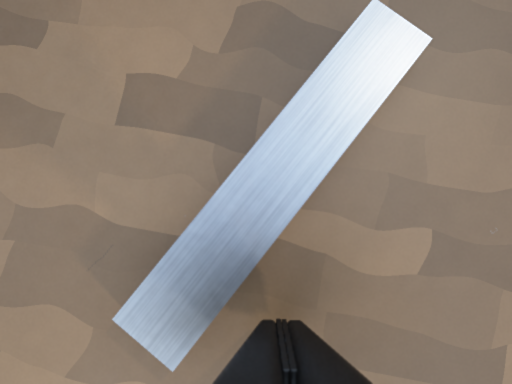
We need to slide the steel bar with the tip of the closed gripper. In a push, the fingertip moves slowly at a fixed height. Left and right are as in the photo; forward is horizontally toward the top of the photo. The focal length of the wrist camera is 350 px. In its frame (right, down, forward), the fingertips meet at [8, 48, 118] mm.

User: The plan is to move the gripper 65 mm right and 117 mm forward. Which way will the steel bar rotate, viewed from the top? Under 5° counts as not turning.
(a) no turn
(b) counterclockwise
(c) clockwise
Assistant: a
